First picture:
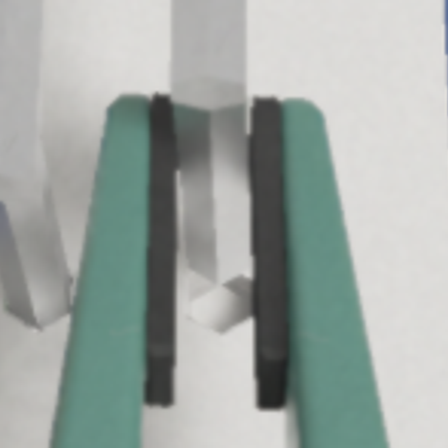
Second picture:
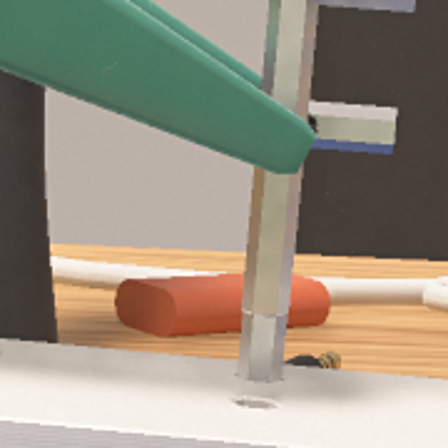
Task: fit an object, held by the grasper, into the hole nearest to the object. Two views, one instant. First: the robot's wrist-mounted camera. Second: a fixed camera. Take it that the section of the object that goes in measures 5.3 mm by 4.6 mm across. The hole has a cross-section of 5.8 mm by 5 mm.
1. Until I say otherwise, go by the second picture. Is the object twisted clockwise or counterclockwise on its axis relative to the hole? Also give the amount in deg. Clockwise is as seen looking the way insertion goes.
0 deg
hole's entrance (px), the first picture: (220, 296)
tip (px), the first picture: (218, 252)
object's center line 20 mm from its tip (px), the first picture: (214, 153)
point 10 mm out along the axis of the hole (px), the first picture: (218, 253)
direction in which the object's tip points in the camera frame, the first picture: [0.07, 0.53, 0.84]
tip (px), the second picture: (264, 313)
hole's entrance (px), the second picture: (255, 402)
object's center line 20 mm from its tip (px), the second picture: (281, 134)
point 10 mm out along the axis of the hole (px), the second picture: (264, 315)
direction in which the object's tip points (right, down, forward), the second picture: [-0.07, 0.97, 0.25]
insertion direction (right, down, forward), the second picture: [-0.07, 0.97, 0.25]
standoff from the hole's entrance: 10.3 mm
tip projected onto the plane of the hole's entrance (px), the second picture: (256, 402)
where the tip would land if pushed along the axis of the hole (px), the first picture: (220, 295)

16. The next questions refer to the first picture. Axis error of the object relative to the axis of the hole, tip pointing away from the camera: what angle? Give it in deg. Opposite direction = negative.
0
